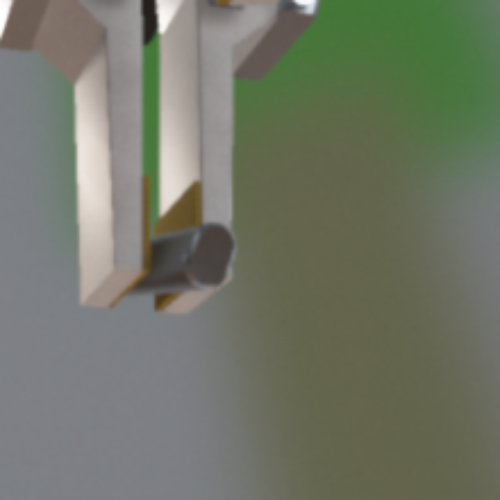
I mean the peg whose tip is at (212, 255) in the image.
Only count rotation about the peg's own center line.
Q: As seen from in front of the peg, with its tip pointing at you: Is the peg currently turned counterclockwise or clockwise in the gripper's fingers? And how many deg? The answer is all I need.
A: Clockwise, 15°
